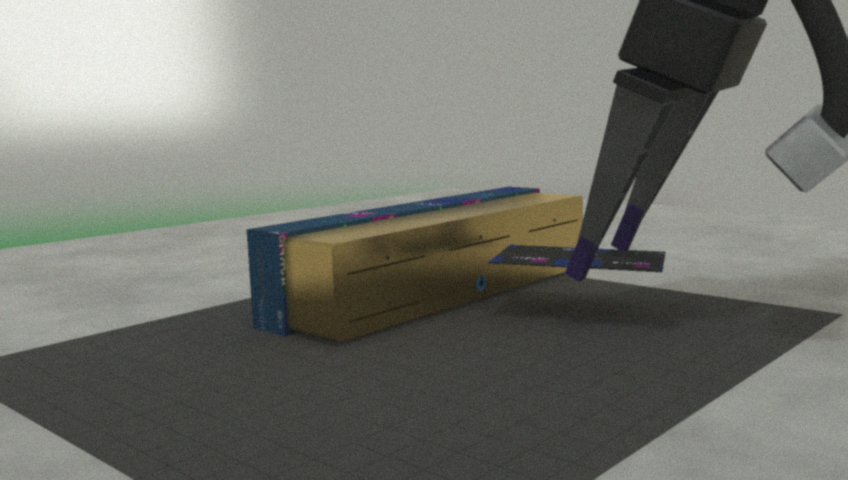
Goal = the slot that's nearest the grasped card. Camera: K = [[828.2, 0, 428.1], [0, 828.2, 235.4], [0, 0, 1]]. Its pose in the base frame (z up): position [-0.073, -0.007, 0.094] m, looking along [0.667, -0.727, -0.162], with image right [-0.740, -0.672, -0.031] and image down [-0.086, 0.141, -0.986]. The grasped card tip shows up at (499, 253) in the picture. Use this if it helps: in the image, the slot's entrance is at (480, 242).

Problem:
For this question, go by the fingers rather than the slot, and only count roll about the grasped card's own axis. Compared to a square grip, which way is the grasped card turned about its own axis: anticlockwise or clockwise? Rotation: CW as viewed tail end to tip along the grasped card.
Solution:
clockwise
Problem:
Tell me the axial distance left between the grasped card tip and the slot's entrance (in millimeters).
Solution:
17
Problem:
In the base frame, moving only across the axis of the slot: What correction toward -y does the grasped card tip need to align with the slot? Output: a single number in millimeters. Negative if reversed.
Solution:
+5
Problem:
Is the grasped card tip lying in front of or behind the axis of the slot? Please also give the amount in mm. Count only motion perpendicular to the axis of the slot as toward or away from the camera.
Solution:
4 mm in front
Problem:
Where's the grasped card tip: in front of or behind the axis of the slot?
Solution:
in front
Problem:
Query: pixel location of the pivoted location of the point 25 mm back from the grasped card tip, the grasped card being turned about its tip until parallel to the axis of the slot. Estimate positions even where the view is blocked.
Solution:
(537, 258)
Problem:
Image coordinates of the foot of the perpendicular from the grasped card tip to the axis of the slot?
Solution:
(504, 245)
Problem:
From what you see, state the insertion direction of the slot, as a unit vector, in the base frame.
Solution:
[1.00, 0.00, 0.00]
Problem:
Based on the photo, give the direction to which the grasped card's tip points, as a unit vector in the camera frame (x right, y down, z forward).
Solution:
[-0.95, -0.04, 0.30]
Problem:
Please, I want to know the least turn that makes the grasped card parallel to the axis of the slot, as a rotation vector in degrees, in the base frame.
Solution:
[0, 1, -25]
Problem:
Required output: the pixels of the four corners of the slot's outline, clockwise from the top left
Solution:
(450, 248), (508, 235), (508, 237), (450, 251)
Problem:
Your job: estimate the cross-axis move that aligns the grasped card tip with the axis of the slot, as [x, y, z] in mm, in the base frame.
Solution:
[0.0, -4.7, 3.6]
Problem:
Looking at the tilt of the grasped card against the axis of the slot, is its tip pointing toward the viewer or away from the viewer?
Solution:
toward
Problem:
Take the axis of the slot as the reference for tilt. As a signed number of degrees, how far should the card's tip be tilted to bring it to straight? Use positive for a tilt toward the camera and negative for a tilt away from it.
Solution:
-25°
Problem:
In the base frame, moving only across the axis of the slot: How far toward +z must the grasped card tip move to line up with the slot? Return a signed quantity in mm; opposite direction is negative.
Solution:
+4
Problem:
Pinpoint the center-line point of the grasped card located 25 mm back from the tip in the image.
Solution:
(545, 255)
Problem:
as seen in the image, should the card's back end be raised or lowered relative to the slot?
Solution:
it should be lowered.
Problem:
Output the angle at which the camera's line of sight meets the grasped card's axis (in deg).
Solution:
78
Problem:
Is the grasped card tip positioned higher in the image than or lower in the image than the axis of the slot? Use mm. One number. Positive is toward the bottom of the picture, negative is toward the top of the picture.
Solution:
+5
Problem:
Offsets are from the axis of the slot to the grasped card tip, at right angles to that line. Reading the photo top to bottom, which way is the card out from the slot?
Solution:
Toward the bottom
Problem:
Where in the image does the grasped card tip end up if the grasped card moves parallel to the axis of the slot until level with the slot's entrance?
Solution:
(475, 250)
